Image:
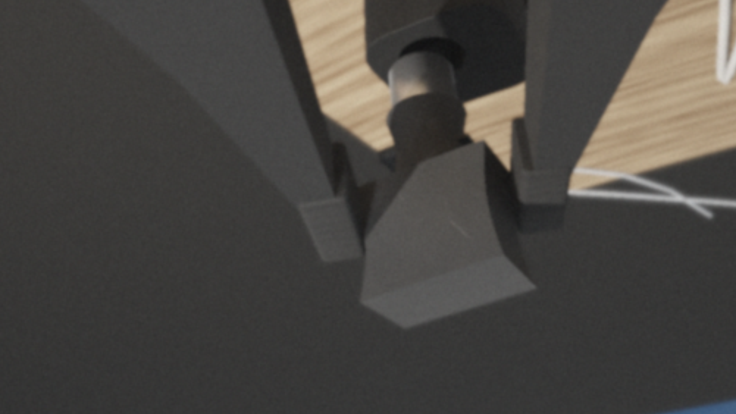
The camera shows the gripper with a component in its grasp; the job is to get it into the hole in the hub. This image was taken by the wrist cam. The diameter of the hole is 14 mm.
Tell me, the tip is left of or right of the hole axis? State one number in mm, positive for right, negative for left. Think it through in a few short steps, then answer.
Tip at (420, 71), hole at (431, 58)
Gap along the axis ≈ 0.5 mm
Pushed straight in, it lands at (420, 70)
Its miss has a component of 12.4 px left
Scale that way ≈ 4.77 px/mm
Offset = 12.4 / 4.77 = 2.6 mm
Final answer: -2.6
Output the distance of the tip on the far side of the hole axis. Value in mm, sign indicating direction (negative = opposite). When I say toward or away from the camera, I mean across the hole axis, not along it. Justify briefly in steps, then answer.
Tip at (420, 71), hole at (431, 58)
Gap along the axis ≈ 0.5 mm
Pushed straight in, it lands at (420, 70)
Its miss has a component of 10.6 px farther from the camera
Scale that way ≈ 2.94 px/mm
Offset = 10.6 / 2.94 = 3.6 mm
Final answer: +3.6
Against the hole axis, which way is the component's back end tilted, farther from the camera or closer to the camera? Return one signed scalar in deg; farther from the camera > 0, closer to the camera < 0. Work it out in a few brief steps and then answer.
If it were straight, the component would be seen about 51° from end-on
It's seen about 49° from end-on
Its back end leans 51 - 49 = 2° closer to the camera, so its tip points farther from the camera
Final answer: -2
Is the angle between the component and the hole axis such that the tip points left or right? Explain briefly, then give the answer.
Tip at (420, 71)
50 mm back along its center line: (448, 280)
If it were straight, that would be at (439, 285)
The difference has a component of 8.6 px right
At about 5.49 px/mm, that's 8.6 / 5.49 = 1.6 mm
Its back end leans asin(1.6 / 50) = 2° that way, so its tip points left
Final answer: left
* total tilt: 3°
